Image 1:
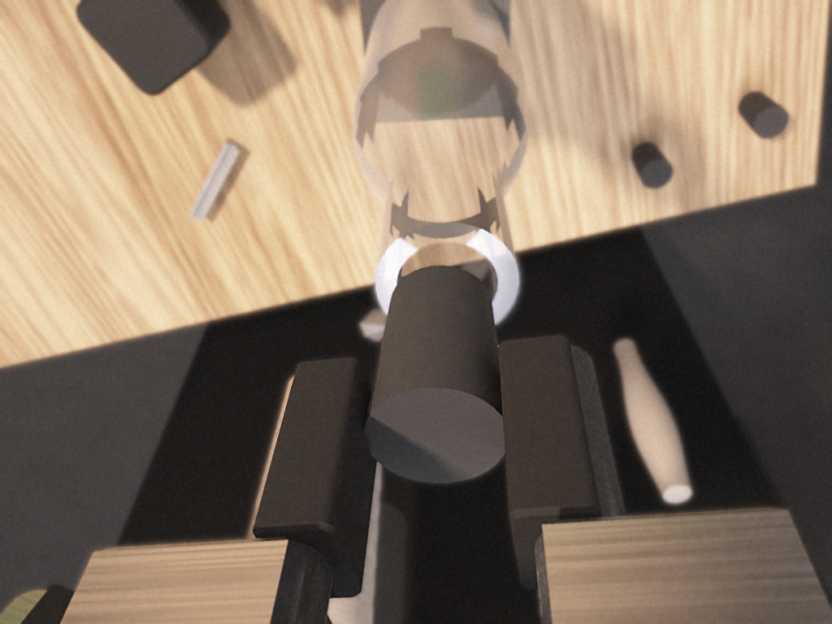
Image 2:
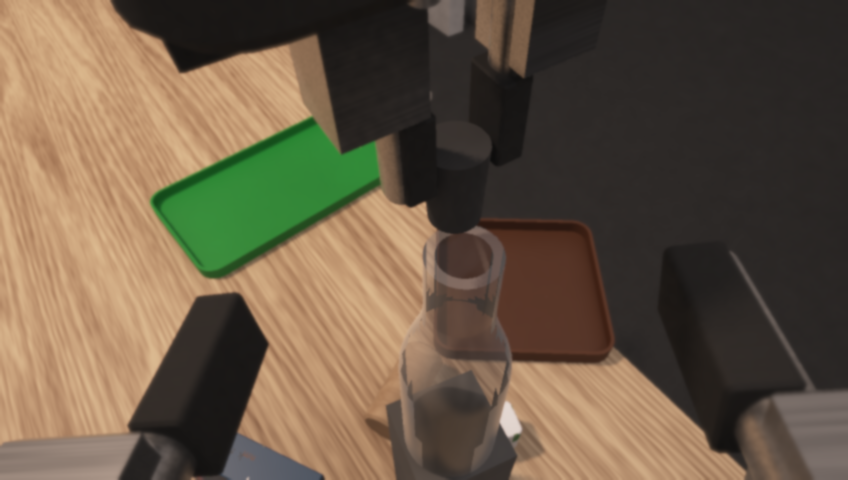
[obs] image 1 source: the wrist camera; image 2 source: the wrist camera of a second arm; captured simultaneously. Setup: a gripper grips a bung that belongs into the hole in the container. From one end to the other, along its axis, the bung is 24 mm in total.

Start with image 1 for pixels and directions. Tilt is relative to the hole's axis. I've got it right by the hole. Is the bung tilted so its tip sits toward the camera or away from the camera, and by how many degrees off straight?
Tip toward the camera, 2°
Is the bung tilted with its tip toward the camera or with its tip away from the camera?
It's tilted 2° with its tip toward the camera.
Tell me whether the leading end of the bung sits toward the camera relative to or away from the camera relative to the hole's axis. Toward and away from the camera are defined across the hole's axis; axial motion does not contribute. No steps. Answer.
toward
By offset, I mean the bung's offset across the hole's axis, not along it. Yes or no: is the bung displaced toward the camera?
Yes
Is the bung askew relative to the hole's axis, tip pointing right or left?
right
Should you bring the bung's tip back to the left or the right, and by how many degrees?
The left, 2°
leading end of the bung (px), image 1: (440, 306)
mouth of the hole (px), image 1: (447, 285)
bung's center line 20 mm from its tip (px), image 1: (436, 413)
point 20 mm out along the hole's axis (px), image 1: (450, 370)
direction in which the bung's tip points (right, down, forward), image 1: [0.06, -0.63, 0.78]
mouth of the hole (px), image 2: (463, 255)
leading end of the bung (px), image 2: (454, 212)
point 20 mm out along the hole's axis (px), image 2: (468, 204)
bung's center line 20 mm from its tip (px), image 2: (455, 156)
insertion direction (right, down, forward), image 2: [0.00, 0.65, 0.76]
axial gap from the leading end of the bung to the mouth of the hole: 12.4 mm
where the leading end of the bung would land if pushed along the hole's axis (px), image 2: (452, 243)
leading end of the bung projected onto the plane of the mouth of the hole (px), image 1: (439, 258)
